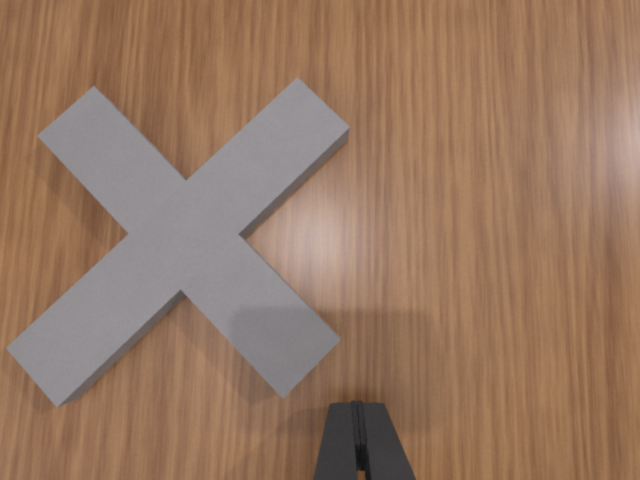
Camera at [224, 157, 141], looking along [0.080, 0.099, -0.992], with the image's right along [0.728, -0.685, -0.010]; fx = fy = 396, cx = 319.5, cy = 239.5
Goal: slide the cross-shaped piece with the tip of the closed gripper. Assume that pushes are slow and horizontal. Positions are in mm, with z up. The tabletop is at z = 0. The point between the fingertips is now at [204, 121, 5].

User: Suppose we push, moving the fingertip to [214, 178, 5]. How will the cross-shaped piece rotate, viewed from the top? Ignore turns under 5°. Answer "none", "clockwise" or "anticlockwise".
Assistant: anticlockwise

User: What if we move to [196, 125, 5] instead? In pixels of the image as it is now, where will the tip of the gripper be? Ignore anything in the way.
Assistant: [329, 422]
